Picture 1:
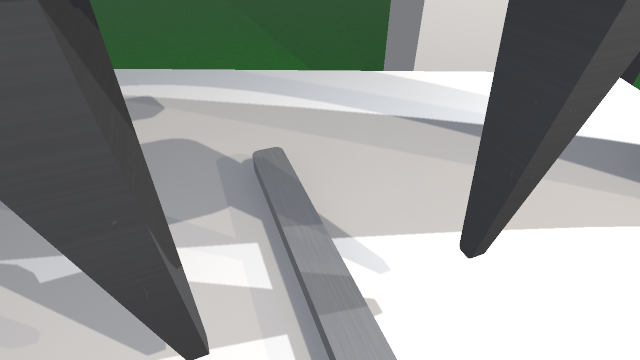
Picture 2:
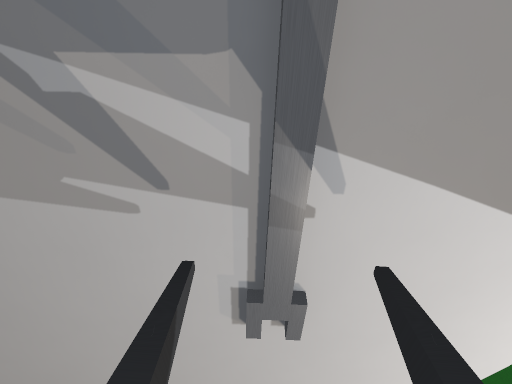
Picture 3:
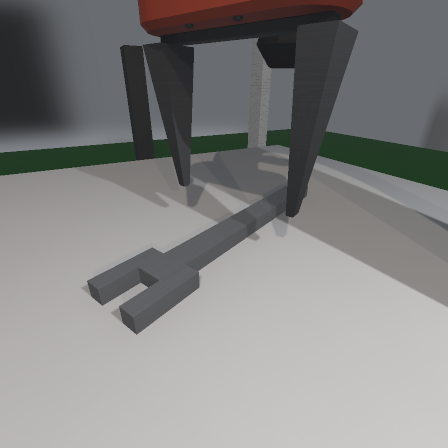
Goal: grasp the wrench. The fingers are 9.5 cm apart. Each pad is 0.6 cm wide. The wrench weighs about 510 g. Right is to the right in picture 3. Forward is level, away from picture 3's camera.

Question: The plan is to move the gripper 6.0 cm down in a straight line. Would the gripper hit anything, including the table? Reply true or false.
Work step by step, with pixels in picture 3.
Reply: Path of the gripper's tip: (231, 198) to (229, 263)
Height above the table: 3.4 cm to -2.7 cm
After 3.4 cm, a finger hits the table at (283, 255).
Answer: true
